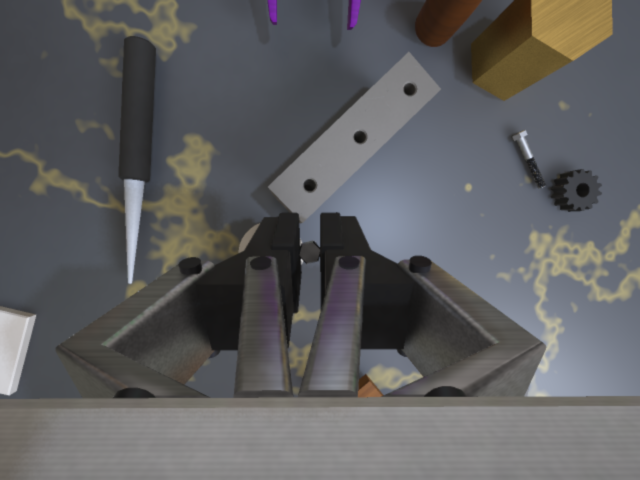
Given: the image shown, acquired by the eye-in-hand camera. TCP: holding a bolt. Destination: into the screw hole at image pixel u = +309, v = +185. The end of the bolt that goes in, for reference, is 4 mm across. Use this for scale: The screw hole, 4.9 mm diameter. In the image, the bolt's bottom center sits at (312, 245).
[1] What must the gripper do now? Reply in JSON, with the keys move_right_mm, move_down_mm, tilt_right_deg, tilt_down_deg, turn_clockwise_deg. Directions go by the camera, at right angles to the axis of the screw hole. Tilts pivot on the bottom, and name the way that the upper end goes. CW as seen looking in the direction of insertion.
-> {"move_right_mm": -0.9, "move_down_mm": -23.4, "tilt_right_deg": 5, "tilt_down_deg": 0, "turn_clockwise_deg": 0}

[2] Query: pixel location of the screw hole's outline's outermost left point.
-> (303, 185)

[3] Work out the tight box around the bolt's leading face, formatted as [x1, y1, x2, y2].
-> [307, 240, 317, 250]

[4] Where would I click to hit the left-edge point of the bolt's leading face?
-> (307, 245)

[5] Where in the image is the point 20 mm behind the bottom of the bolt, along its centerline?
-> (310, 249)

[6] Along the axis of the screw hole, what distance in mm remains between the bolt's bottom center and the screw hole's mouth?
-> Can't tell exactly when looking along the axis: about 0 to 8 mm. A side view would help.

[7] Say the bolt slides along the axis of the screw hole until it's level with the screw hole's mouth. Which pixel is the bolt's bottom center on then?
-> (312, 245)

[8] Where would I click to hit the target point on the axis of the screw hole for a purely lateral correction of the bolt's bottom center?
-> (309, 184)
